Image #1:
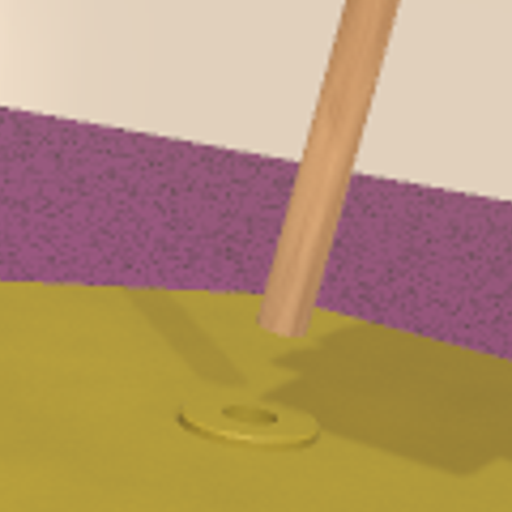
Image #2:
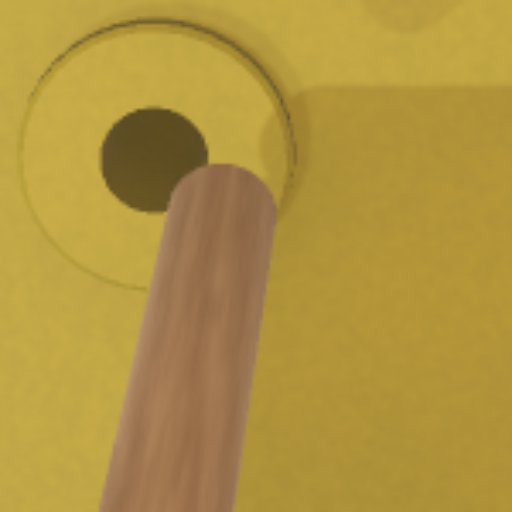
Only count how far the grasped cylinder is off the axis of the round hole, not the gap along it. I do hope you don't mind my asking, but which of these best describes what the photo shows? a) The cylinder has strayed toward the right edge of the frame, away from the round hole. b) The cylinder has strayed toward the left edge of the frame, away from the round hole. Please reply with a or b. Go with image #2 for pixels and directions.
a
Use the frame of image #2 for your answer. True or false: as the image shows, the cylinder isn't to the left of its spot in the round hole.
True
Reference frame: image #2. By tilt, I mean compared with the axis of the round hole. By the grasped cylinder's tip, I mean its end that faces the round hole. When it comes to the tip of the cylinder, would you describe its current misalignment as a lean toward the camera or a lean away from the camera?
Toward
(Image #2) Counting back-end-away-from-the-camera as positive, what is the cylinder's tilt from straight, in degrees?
6 degrees
